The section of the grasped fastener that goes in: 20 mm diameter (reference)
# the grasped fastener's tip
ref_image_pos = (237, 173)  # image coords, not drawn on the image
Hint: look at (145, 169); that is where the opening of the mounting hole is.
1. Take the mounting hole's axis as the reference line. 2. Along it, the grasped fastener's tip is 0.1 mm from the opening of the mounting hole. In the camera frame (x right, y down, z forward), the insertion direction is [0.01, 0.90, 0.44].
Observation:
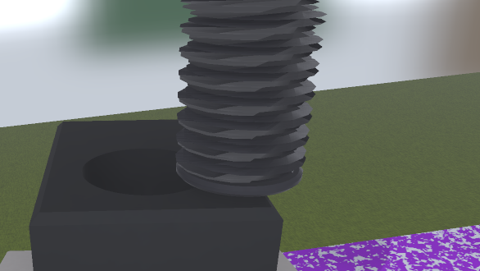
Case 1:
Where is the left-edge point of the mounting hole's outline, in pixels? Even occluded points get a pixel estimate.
(82, 167)
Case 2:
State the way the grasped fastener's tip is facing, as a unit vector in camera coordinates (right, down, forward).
[0.01, 0.90, 0.44]
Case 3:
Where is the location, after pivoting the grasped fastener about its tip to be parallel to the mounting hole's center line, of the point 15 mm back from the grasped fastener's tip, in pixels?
(246, 75)
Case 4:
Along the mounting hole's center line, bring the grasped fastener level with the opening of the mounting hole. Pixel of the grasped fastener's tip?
(237, 174)
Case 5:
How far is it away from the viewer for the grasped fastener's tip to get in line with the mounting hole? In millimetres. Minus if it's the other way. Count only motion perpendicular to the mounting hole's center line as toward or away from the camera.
+0.6
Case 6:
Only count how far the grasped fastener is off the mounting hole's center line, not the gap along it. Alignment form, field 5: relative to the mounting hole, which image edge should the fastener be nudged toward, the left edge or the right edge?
Left edge
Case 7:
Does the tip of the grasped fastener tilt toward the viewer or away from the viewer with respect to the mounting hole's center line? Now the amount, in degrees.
0°
